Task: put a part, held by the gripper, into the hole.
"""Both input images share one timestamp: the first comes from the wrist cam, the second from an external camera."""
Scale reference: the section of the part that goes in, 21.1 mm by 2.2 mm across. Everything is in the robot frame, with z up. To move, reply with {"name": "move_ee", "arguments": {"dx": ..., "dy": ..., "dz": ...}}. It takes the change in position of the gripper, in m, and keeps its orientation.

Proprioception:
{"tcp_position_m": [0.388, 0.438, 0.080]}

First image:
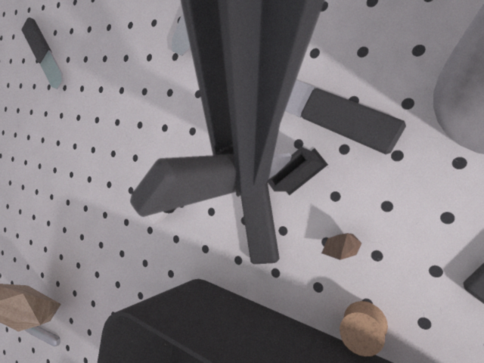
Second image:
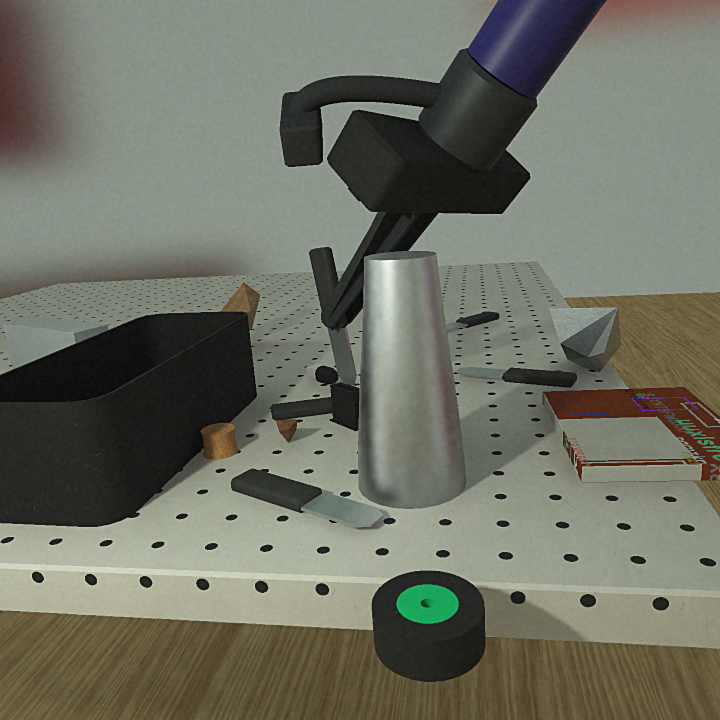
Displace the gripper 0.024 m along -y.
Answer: {"name": "move_ee", "arguments": {"dx": 0.000, "dy": -0.024, "dz": 0.000}}
